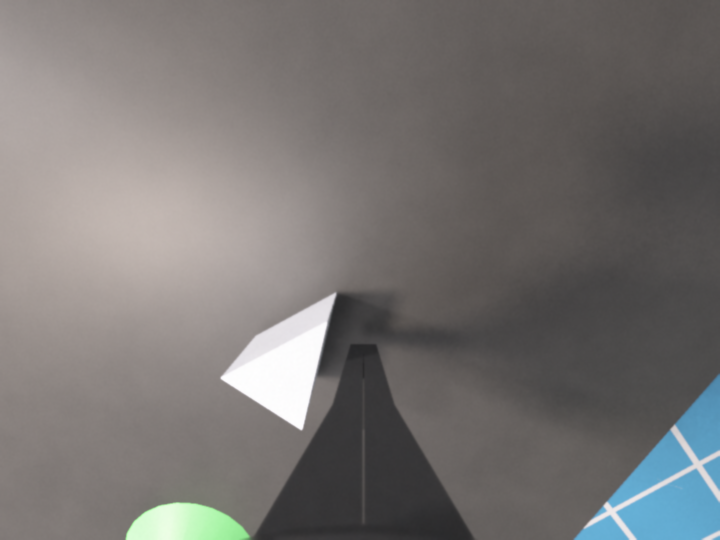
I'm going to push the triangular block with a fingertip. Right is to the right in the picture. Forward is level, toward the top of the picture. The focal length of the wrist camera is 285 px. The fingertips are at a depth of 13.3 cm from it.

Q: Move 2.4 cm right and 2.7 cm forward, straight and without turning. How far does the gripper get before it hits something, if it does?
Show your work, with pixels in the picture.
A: Path of the gripper's tip: (363, 348) to (417, 293)
Height above the table: 1.2 cm to 1.2 cm
Nothing is in the way.
Answer: All the way
